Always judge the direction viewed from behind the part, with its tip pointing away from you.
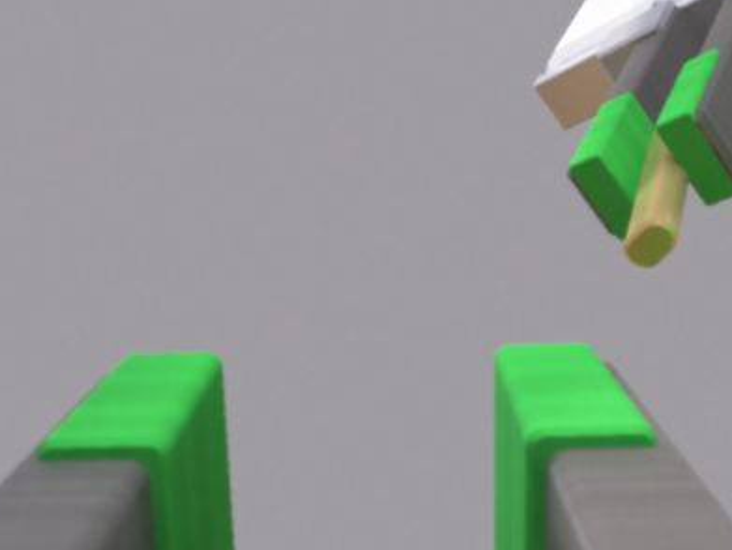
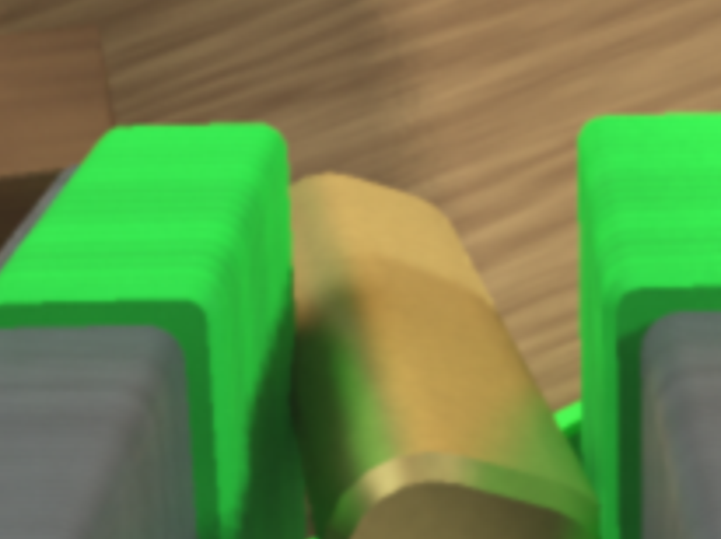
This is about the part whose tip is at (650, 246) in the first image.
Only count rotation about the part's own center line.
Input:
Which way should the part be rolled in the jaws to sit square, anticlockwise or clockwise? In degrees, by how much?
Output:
20.7 deg anticlockwise
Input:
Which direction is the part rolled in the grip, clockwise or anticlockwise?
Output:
Clockwise
